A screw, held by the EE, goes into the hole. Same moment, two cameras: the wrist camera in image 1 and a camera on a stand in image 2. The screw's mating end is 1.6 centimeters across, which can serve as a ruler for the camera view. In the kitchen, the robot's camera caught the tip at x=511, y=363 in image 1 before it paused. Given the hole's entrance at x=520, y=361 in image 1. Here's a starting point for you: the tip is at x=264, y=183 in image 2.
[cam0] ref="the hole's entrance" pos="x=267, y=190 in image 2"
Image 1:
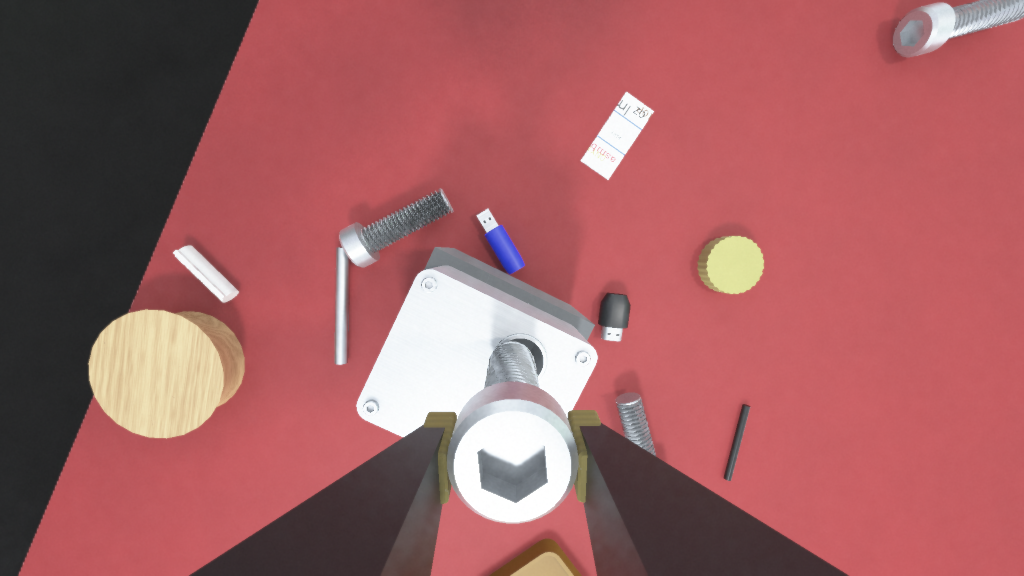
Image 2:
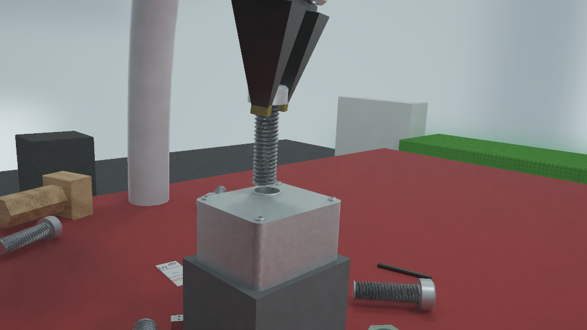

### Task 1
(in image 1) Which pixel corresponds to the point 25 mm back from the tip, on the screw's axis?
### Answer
x=511, y=390

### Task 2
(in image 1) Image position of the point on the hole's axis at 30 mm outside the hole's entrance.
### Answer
x=524, y=391

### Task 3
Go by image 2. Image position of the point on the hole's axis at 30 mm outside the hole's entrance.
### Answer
x=268, y=145

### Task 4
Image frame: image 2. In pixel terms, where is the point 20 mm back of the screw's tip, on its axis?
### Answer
x=265, y=153

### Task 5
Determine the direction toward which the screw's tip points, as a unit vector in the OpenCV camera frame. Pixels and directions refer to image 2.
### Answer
[-0.05, 0.97, 0.23]

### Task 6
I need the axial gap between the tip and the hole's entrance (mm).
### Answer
5.1

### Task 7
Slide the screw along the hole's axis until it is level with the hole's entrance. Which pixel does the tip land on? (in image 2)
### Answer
x=264, y=191

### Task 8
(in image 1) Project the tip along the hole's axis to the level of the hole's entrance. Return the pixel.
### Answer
x=511, y=358

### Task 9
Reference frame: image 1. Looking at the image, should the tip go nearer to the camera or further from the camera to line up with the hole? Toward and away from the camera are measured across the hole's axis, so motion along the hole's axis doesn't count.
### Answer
Further

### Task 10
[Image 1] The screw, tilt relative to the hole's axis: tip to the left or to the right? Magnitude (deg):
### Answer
1° right
